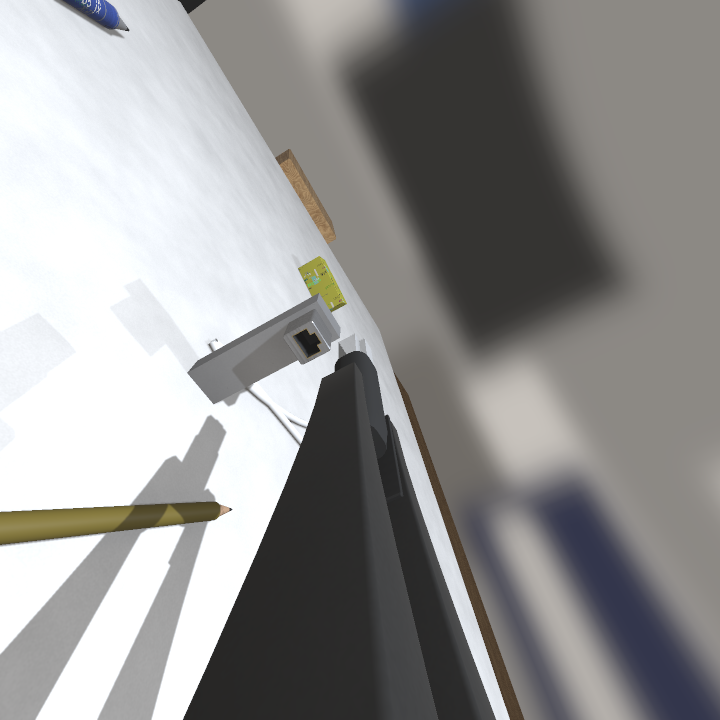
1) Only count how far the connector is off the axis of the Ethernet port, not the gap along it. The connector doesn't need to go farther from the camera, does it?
Yes, it does.
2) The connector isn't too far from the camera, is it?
No, it isn't.
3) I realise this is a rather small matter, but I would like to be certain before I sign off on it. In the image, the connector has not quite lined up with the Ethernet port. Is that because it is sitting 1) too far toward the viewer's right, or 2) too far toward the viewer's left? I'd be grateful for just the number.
1
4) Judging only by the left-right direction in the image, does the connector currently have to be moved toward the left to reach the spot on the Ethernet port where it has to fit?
Yes
